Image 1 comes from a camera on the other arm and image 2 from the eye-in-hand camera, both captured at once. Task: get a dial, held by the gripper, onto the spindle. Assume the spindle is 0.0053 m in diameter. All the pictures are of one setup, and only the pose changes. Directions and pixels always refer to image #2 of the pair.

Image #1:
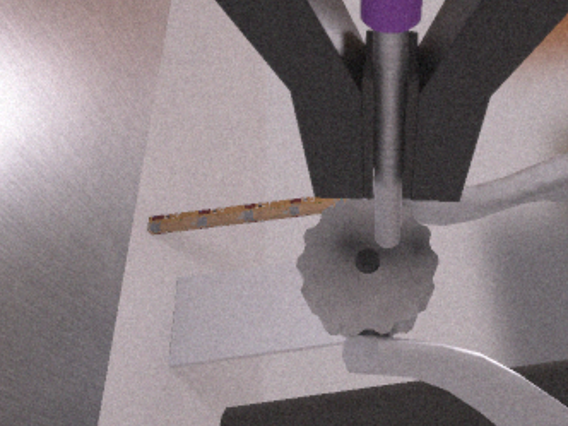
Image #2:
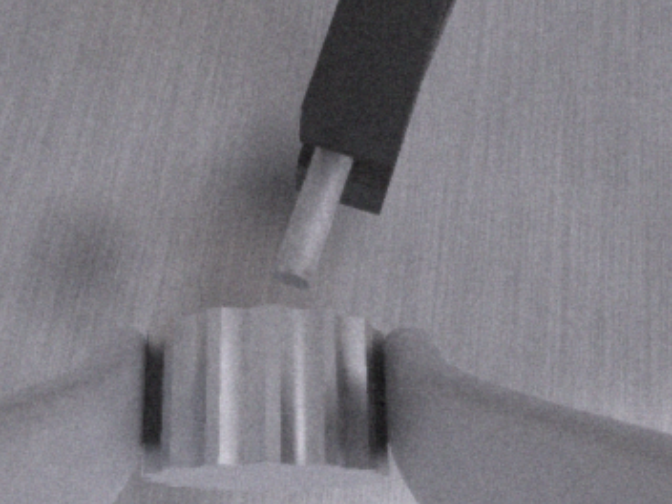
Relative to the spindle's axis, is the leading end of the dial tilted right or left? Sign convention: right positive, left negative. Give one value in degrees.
-19
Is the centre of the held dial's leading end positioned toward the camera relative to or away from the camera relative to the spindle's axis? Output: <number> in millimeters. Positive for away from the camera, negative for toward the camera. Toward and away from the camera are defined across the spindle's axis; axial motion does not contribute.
4.3
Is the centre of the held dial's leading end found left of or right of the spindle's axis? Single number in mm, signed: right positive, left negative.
-0.7
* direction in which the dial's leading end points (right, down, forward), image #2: [0.00, -0.94, 0.34]

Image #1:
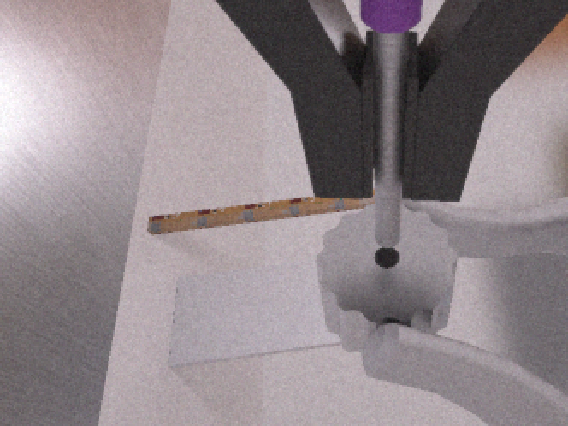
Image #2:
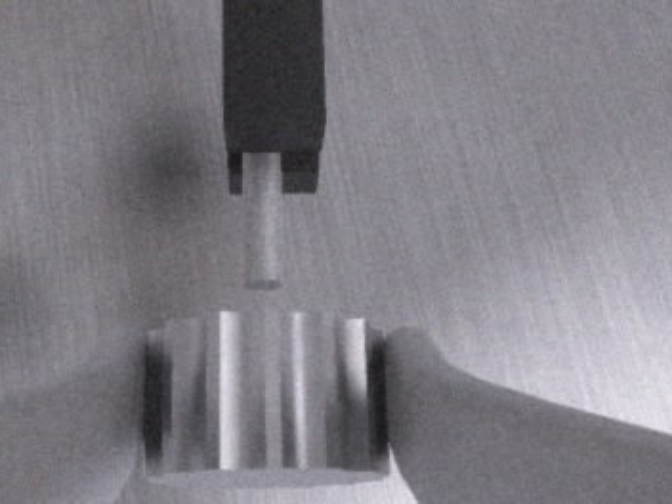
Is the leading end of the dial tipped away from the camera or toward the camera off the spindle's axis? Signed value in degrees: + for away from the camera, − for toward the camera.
0
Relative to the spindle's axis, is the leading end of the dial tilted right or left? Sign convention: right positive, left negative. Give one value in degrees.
0
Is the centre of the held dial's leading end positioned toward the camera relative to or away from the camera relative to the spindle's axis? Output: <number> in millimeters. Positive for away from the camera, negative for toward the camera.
0.1
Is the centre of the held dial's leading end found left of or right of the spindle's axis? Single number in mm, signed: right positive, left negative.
-0.1
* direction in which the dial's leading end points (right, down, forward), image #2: [-0.01, -0.95, 0.31]

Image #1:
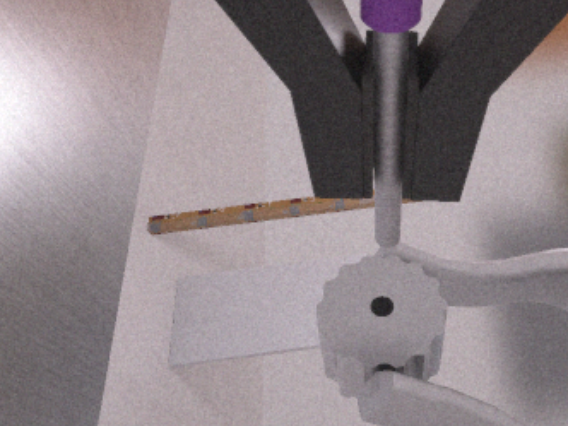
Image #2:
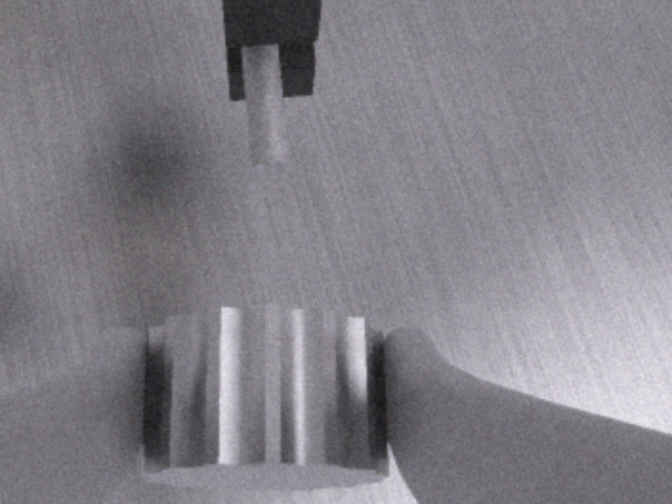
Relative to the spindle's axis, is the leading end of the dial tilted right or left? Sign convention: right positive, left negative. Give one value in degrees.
5
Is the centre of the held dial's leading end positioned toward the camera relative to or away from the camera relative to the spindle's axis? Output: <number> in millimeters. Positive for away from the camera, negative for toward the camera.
1.0
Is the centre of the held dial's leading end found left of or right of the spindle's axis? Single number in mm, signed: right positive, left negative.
-2.7
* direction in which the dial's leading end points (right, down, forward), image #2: [0.00, -0.94, 0.34]

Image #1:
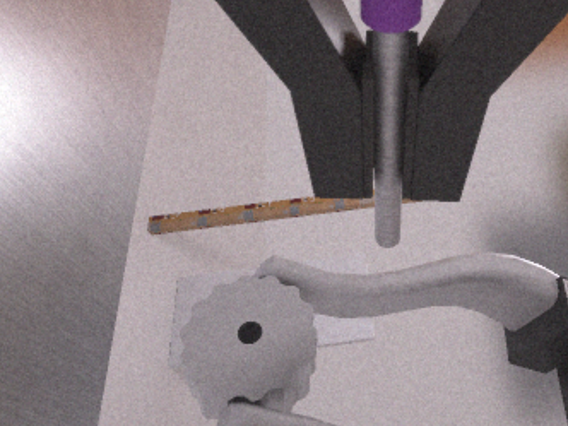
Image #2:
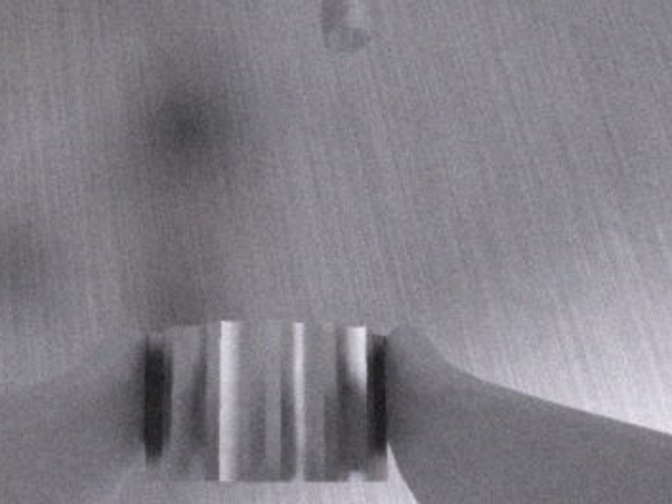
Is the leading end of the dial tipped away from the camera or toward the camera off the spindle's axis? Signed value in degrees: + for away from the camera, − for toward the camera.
-6
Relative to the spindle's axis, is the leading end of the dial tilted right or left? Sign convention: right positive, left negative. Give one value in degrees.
0
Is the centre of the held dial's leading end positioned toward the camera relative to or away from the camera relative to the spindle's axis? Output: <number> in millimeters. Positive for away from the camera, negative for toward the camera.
31.1
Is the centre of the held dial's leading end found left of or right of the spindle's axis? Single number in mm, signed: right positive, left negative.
-10.2
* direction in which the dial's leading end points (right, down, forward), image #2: [0.00, -0.97, 0.23]
